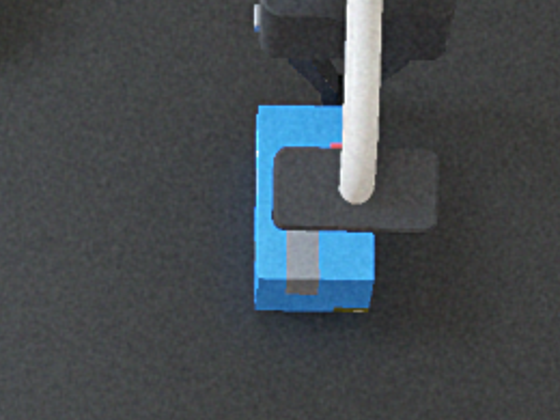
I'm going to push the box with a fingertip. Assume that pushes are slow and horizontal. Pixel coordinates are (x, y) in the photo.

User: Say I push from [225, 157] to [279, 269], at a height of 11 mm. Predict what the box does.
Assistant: It slides, and turns counterclockwise by about 10° (seen from above).

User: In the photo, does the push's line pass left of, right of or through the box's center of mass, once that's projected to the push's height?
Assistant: Left of it

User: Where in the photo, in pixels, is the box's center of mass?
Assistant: [312, 208]
